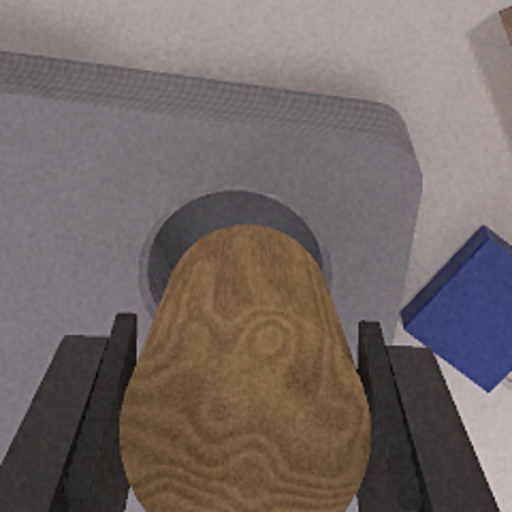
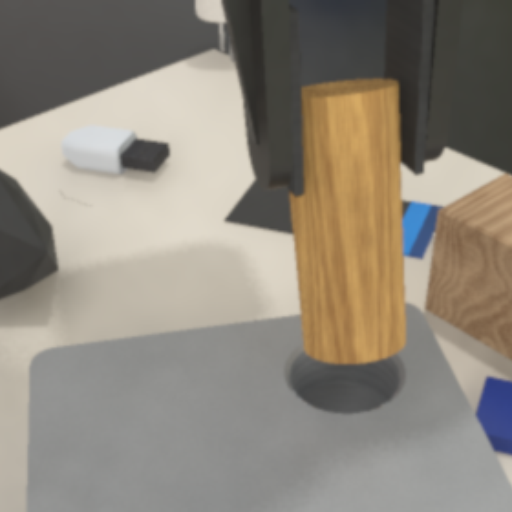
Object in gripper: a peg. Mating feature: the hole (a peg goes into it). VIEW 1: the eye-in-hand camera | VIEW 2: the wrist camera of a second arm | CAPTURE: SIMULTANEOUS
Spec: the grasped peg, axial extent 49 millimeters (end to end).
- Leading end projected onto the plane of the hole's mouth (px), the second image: (352,370)
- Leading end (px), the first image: (247,308)
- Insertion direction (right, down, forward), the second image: [0.03, 0.70, 0.71]
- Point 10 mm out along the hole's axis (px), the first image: (232,315)
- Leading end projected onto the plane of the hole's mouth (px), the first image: (247,279)
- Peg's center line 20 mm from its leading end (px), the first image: (246,347)
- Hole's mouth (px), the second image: (344,371)
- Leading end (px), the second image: (354,342)
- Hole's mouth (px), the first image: (235,276)
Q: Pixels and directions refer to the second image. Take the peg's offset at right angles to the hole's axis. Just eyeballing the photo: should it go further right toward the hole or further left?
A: It should go further left.
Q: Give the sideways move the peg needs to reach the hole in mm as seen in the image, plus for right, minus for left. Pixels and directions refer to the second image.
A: -1.7 mm
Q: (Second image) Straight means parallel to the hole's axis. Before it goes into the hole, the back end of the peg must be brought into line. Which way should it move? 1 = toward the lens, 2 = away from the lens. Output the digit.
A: 1
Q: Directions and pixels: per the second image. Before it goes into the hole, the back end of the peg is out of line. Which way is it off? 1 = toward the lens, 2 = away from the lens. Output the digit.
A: 2
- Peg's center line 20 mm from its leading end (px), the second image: (348,246)
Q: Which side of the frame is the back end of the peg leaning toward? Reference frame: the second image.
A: Left
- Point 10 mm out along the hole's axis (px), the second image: (346,334)
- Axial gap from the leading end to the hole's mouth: 0.76 cm
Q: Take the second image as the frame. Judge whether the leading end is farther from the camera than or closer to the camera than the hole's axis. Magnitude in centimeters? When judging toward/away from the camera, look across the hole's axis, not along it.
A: 0.04 cm farther
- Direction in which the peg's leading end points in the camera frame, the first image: [0.01, 0.06, 1.00]
